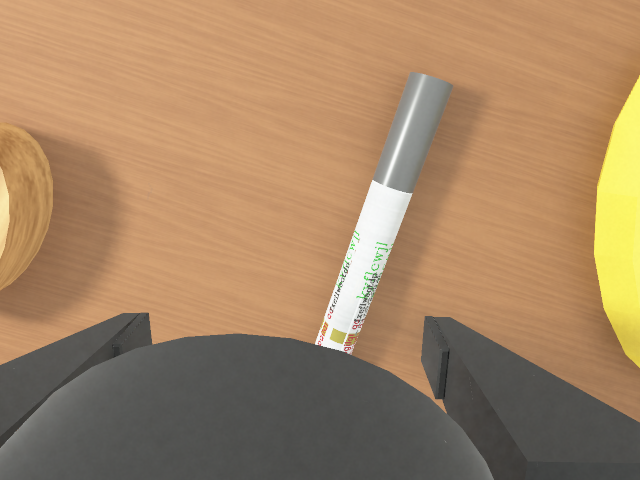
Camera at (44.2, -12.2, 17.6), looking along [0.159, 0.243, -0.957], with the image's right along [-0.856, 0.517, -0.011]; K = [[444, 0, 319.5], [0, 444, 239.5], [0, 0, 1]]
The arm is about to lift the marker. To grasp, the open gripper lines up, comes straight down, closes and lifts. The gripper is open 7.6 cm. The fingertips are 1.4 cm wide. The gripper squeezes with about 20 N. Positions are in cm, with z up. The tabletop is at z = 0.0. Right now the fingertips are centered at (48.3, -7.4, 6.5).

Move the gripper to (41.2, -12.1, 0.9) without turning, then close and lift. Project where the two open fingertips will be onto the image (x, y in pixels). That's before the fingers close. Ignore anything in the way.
(292, 58) and (510, 60)

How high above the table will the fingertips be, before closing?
0.9 cm

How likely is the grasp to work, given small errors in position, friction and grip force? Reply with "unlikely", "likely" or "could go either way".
unlikely

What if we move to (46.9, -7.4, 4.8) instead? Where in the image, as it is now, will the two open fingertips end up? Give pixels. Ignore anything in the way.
(208, 287) and (451, 290)

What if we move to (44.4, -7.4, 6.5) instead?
(268, 267) and (553, 271)

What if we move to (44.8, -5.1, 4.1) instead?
(305, 304) and (535, 307)

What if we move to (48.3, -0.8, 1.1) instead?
(291, 391) and (467, 393)

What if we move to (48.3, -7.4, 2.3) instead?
(193, 279) and (398, 282)

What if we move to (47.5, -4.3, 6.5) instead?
(239, 402) and (497, 406)

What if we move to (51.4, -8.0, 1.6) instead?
(127, 297) and (320, 300)
